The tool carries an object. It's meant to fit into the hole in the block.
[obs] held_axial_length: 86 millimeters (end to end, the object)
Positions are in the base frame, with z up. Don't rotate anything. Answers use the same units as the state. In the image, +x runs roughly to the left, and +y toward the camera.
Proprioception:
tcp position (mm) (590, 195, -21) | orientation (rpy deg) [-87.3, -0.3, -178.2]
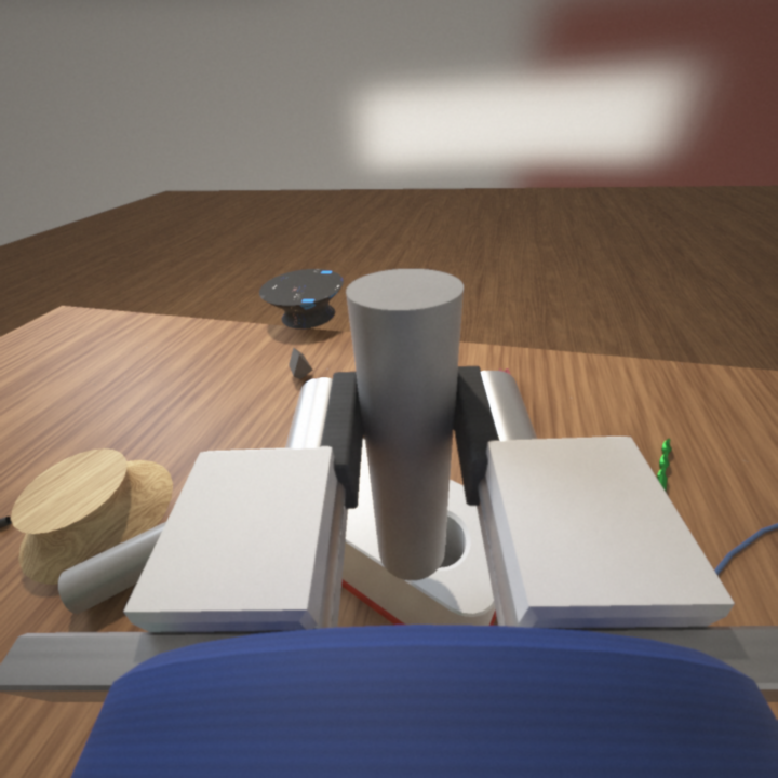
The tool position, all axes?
(590, 195, -21)
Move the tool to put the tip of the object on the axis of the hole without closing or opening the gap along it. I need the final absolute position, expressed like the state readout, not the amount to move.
(580, 182, -21)
